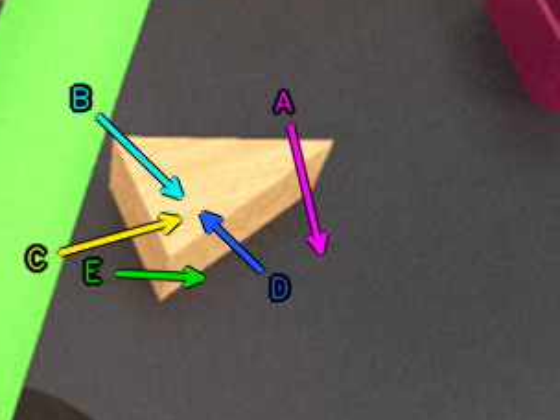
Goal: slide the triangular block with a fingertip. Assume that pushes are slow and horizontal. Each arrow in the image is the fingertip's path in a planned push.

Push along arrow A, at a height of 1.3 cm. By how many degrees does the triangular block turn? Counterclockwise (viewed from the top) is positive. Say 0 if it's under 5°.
-57

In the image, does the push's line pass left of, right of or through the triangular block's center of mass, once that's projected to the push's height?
Right of it

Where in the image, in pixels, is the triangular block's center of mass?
(201, 199)

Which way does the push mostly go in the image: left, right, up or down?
down

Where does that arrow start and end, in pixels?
From (290, 127) to (320, 250)
